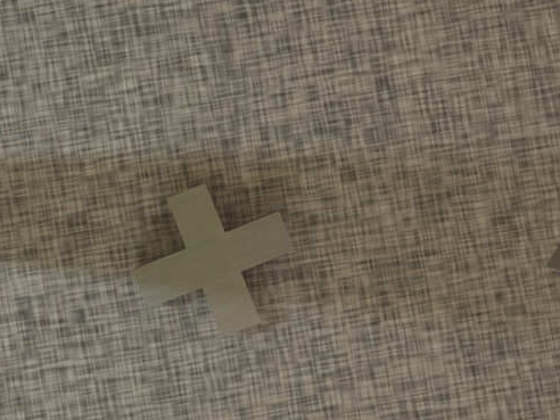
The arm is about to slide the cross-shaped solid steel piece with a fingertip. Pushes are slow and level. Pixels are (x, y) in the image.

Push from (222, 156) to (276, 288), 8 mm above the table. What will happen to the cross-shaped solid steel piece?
It slides, and turns clockwise by about 50° (seen from above).
